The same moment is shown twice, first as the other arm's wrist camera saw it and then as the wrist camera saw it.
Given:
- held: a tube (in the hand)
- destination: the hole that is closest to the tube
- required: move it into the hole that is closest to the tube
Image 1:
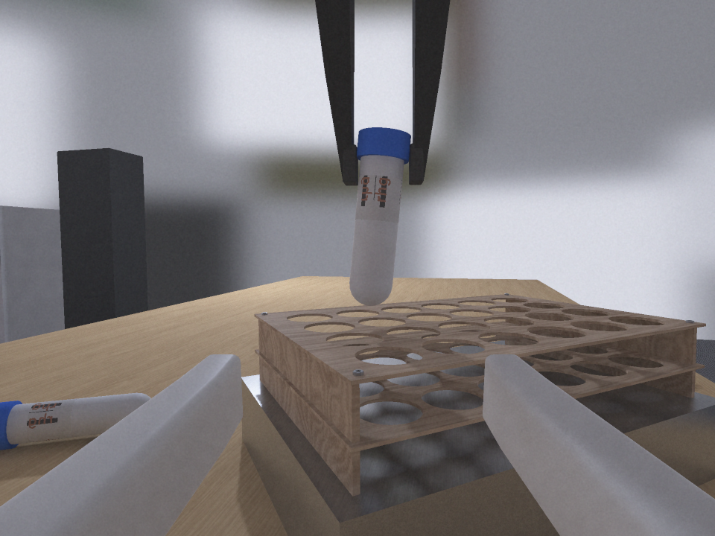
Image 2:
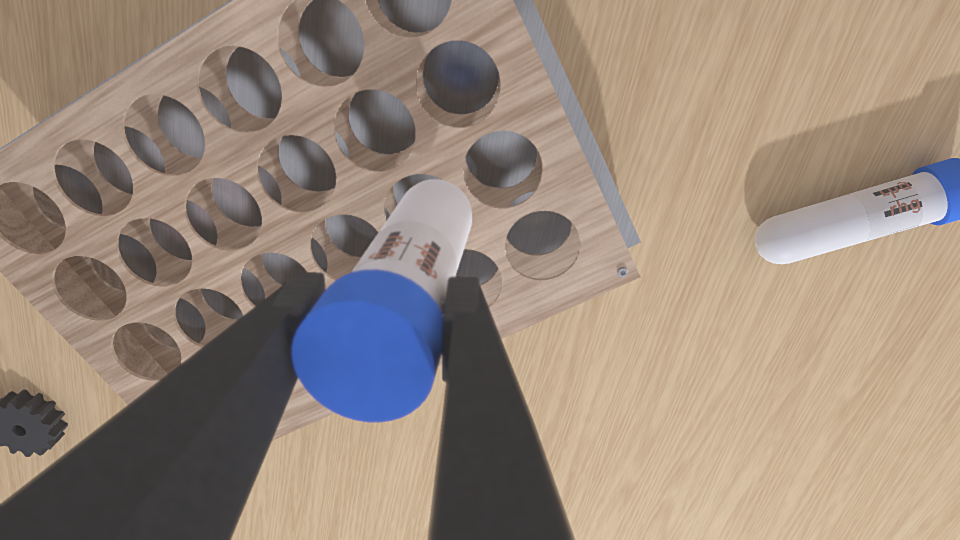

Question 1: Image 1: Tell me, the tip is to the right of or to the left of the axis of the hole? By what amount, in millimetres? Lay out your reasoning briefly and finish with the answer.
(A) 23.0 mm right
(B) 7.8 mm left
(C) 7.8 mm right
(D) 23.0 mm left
Tip at (368, 305), hole at (382, 321)
Gap along the axis ≈ 10.8 mm
Pushed straight in, it lands at (369, 323)
Its miss has a component of 13.3 px to the left
Scale that way ≈ 1.7 px/mm
Offset = 13.3 / 1.7 = 7.8 mm
Final answer: B

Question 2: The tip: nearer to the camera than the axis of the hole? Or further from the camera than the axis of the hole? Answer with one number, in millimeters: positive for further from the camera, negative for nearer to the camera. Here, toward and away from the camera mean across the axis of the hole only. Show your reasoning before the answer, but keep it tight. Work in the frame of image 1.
Image 1: tip at (368, 305), hole at (382, 321)
Image 2: tip at (441, 204), hole at (422, 211)
Let g be the gap along the axis, d the offset away from image 1's camera, and s the offset to the right in image 1
s ≈ -7.8 mm
In image 1 it looks 9.4 mm out along the axis: 0.98 g + 0.19 d = 9.4
In image 2 it looks -4.1 mm out along the axis: 0.35 g + 0.89 d + 0.28 s = -4.1
Solving: g = 10.8 mm, d = -6.4 mm
Final answer: -6.4

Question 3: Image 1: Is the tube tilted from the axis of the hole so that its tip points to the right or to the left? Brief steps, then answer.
Tip at (368, 305)
50 mm back along its center line: (376, 218)
If it were straight, that would be at (368, 218)
The difference has a component of 8.4 px to the right
At about 1.75 px/mm, that's 8.4 / 1.75 = 4.8 mm
Its tail end leans asin(4.8 / 50) = 6° that way, so its tip points to the left
Final answer: Left

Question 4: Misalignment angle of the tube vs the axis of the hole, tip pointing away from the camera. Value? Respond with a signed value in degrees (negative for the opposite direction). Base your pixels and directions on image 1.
-1

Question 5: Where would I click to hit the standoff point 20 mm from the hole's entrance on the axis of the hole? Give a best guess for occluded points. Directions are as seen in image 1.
(382, 288)

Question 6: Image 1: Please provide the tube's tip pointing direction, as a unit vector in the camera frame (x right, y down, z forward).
[-0.09, 0.99, 0.05]

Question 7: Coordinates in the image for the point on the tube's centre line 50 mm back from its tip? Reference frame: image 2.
(411, 265)

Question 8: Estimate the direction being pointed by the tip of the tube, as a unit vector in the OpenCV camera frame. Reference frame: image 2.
[0.11, -0.43, 0.89]

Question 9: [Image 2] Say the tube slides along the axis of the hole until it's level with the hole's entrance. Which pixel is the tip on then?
(443, 195)
